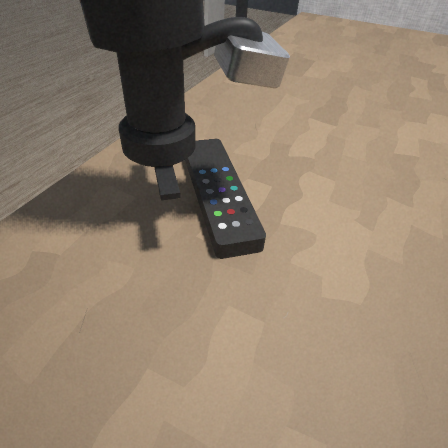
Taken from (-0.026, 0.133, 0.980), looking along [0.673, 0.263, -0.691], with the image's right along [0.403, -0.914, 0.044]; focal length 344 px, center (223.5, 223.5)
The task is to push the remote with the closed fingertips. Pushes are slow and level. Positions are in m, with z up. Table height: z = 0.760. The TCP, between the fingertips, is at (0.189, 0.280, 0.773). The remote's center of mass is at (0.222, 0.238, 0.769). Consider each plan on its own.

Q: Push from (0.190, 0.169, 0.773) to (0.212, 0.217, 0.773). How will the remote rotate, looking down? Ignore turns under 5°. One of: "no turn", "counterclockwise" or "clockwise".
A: clockwise

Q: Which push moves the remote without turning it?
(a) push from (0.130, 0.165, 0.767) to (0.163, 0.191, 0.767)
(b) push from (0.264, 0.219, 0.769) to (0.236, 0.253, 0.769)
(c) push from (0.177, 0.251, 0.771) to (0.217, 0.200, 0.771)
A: (a)

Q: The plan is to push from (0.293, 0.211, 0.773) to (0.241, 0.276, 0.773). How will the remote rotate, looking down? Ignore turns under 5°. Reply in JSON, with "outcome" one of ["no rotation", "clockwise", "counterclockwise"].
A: {"outcome": "counterclockwise"}

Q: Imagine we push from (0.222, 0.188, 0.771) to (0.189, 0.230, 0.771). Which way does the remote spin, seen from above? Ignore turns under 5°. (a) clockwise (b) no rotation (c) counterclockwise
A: a

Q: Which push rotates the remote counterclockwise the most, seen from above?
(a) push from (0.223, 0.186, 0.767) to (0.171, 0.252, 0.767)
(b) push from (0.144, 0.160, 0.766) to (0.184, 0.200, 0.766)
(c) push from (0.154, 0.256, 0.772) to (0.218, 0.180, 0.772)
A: (c)

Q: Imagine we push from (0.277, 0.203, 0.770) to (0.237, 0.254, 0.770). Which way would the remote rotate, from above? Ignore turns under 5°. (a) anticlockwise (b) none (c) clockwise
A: a
